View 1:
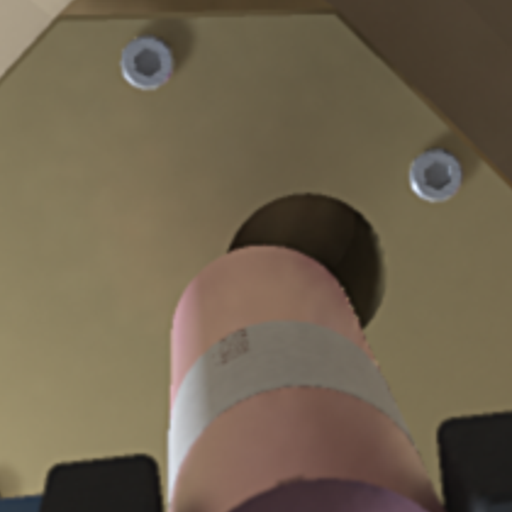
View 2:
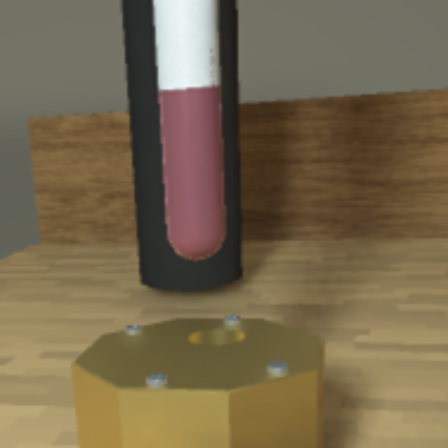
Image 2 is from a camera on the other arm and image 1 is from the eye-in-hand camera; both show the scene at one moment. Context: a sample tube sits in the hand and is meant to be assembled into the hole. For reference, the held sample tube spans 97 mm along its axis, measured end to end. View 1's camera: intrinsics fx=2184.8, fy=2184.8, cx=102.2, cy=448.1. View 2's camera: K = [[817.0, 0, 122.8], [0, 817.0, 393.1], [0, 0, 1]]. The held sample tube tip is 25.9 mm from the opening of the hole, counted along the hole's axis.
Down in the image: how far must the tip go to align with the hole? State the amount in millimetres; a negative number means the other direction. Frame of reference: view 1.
0

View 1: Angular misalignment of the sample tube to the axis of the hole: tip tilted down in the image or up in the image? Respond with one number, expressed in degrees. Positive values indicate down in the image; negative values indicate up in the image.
0.6

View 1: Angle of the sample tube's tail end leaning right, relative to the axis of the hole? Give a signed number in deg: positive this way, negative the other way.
-0.1

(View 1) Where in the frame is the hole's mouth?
(305, 274)

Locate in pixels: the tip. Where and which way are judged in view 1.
(260, 321)

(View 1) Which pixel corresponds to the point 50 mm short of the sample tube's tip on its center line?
(284, 435)

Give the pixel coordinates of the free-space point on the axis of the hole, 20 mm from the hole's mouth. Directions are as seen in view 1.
(317, 307)

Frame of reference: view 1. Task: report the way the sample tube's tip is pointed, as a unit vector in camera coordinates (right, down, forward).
[0.03, -0.23, 0.97]

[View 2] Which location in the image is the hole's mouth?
(216, 337)

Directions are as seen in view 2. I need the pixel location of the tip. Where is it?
(197, 258)

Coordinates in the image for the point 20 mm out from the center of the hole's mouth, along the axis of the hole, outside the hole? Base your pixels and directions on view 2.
(214, 274)

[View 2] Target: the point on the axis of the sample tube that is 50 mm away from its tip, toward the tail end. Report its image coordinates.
(189, 83)

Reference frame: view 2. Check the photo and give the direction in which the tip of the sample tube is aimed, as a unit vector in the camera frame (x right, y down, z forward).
[0.08, 0.94, 0.33]

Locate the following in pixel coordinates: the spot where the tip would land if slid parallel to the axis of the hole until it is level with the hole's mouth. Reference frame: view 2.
(200, 340)

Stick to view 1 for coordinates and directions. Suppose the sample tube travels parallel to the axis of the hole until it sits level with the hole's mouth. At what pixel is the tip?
(251, 277)

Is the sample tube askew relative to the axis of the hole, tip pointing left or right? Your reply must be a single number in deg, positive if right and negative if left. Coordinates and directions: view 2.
0.4
